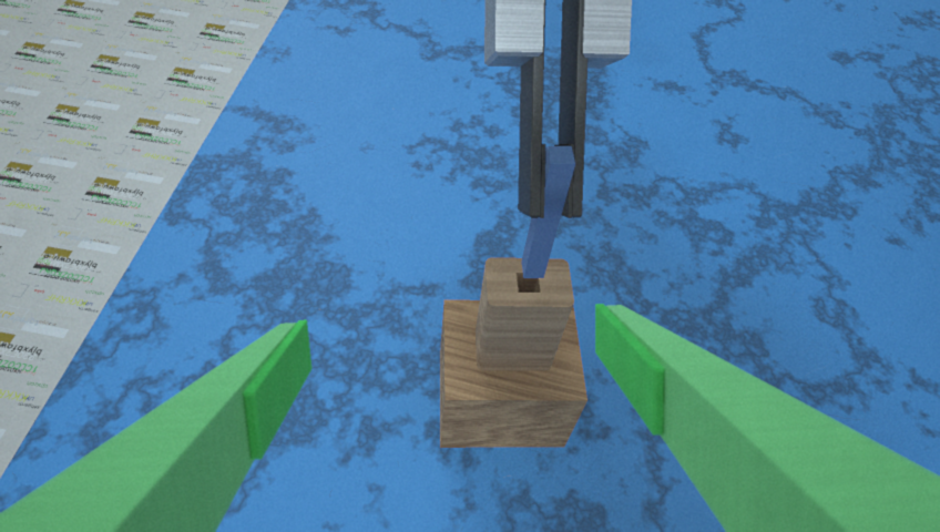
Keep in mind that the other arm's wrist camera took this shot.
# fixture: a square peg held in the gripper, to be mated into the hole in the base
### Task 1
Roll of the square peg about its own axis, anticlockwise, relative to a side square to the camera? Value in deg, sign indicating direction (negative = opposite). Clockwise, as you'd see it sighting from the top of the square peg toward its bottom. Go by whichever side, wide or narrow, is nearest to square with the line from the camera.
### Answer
+18.1
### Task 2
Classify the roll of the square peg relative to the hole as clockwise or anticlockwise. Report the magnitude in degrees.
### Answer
2.0° anticlockwise
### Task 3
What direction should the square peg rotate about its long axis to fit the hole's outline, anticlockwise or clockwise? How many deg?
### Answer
2.0° clockwise
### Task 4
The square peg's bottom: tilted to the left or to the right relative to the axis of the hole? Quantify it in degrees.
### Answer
0.0°
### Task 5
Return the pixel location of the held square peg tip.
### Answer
(532, 270)
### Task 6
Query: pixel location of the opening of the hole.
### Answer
(528, 282)
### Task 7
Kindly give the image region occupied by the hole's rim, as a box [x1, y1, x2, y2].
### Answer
[516, 273, 540, 292]
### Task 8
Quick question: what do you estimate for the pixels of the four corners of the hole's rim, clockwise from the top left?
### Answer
(516, 273), (538, 274), (540, 292), (518, 291)
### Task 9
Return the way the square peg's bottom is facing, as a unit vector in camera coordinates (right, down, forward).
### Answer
[-0.07, 0.60, 0.80]
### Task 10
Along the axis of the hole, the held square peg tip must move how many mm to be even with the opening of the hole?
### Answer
8.5 mm
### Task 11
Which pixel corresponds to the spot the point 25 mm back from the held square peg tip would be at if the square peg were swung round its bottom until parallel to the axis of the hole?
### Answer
(544, 223)
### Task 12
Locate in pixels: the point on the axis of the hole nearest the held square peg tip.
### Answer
(532, 268)
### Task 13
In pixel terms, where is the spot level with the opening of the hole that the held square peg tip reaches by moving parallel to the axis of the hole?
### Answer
(528, 284)
